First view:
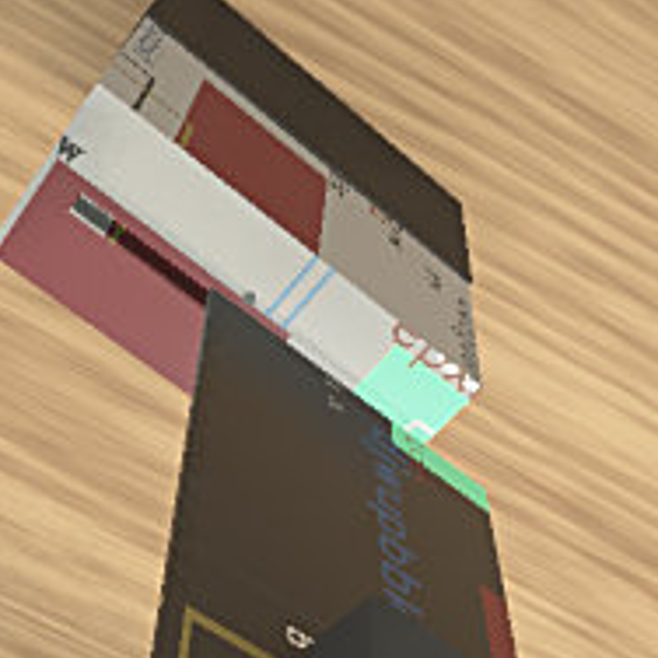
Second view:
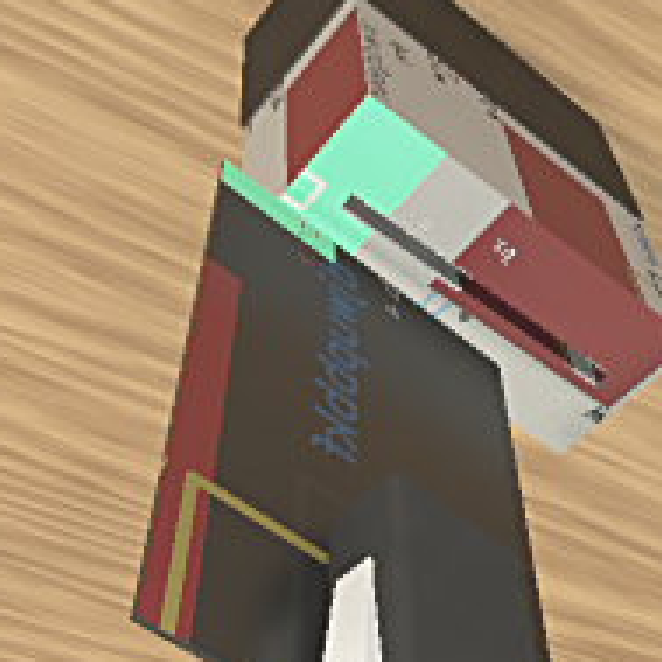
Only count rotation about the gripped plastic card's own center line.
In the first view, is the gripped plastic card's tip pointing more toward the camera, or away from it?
away
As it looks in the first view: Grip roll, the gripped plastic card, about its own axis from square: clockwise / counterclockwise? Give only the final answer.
counterclockwise
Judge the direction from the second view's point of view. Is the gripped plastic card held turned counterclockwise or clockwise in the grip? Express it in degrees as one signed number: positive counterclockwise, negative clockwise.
2
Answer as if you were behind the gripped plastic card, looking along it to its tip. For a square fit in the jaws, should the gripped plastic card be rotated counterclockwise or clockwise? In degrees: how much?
clockwise, 2 degrees
